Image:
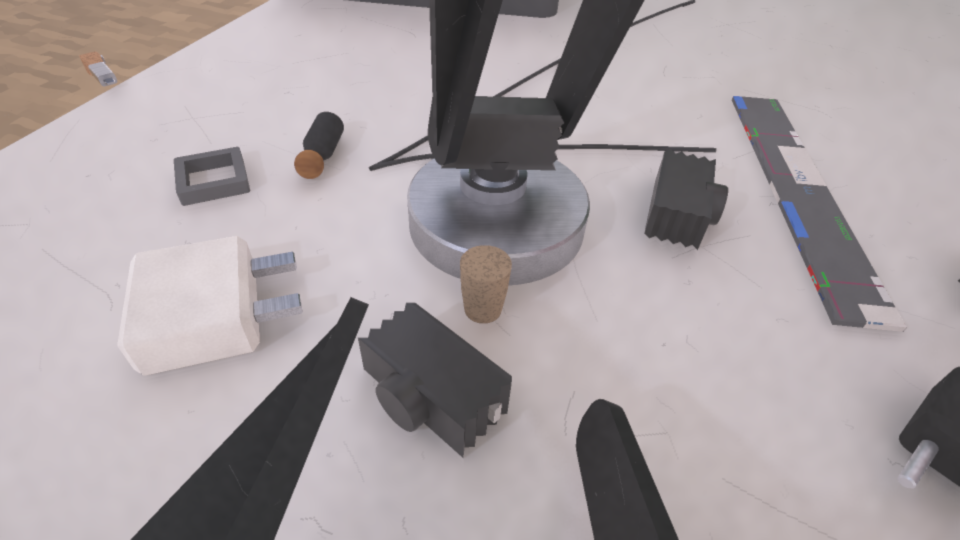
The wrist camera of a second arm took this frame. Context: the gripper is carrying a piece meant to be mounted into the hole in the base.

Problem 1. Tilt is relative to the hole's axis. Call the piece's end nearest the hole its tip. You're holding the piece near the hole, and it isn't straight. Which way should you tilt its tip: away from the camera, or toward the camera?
away
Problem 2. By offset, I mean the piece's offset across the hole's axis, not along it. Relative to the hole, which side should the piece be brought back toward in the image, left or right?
Left
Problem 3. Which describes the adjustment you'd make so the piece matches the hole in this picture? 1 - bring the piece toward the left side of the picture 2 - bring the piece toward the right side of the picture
1
